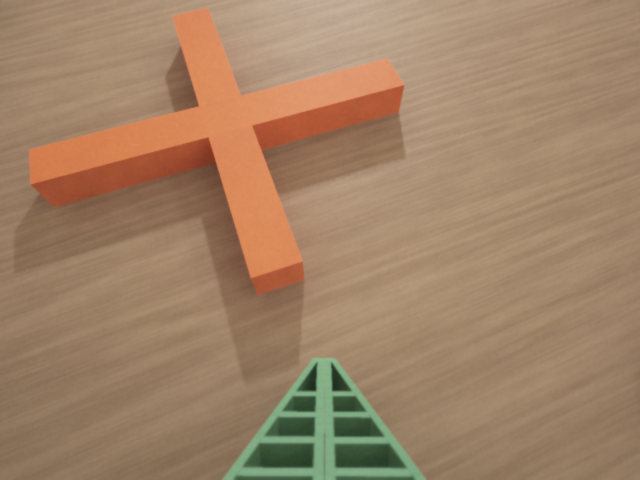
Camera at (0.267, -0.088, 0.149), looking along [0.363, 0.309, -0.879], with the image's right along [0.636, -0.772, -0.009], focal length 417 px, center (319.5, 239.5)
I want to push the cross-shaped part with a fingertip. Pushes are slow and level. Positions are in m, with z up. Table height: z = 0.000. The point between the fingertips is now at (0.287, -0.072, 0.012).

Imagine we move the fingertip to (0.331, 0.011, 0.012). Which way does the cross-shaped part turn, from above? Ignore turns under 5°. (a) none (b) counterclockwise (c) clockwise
a
